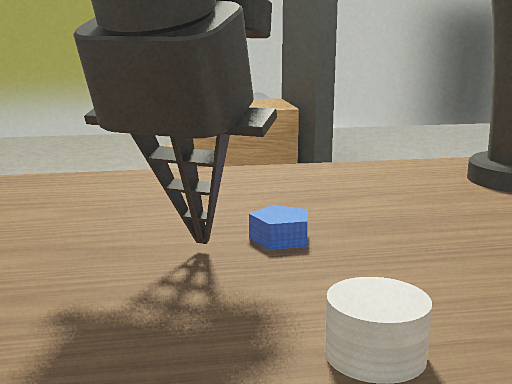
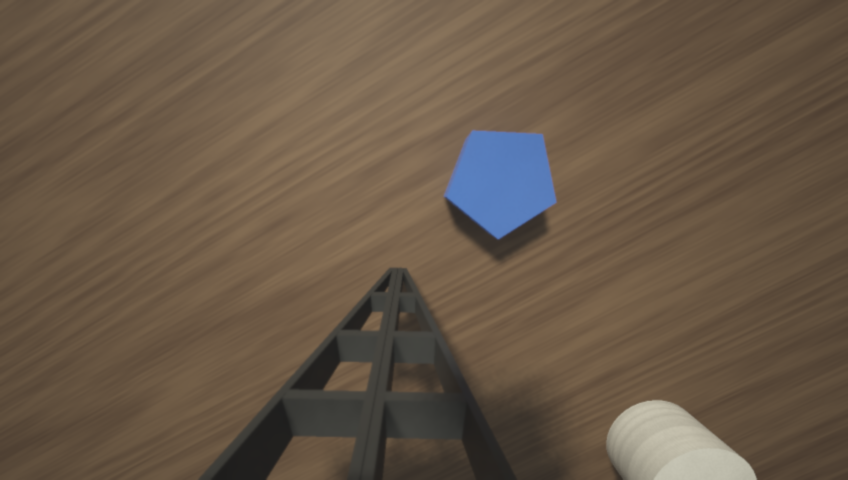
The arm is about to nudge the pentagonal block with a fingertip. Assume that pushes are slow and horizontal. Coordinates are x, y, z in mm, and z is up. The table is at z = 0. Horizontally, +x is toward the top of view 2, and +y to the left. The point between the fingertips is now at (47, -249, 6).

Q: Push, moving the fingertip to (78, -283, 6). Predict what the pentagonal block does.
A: It slides along with almost no turn.

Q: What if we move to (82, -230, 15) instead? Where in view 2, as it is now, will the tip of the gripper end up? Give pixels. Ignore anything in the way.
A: (343, 188)
